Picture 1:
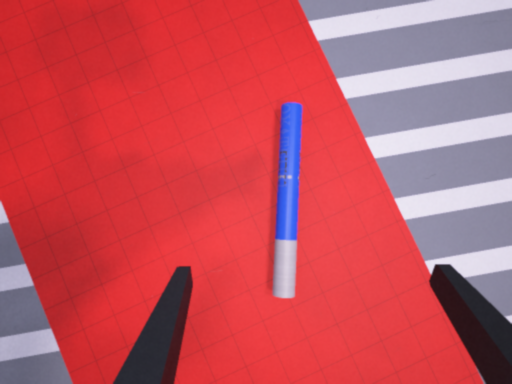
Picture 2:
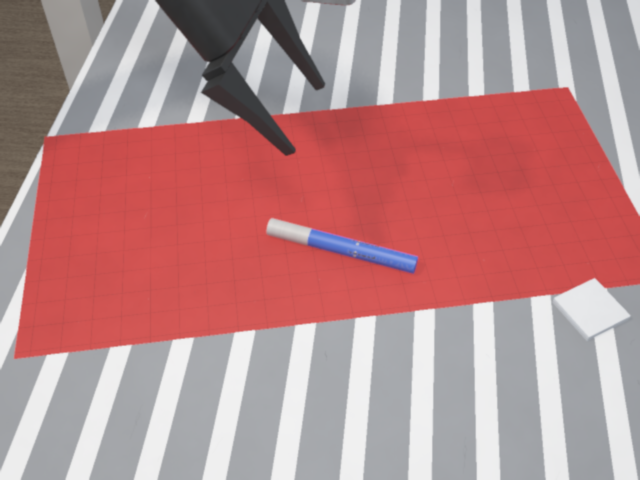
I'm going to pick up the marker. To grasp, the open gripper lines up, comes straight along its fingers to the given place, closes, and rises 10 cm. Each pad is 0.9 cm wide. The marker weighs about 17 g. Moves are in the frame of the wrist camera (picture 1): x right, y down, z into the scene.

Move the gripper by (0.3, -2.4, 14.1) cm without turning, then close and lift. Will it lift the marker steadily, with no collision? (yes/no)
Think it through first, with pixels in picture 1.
Open fingertips: (231, 195) and (335, 194)
Their height above the table: 0.7 cm
Way in: clear.
The fingers overlap it by 1.4 cm from their tips.
Width at the pads: 1.5 cm
Once gripped, the pads press on it head-on.
Weight: about 17 g
Center of mass: (287, 199)
The pads can hold that.
Answer: yes

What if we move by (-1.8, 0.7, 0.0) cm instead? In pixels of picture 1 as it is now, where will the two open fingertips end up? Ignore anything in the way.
(134, 296) and (374, 294)

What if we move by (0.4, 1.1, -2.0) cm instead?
(193, 334) and (489, 332)
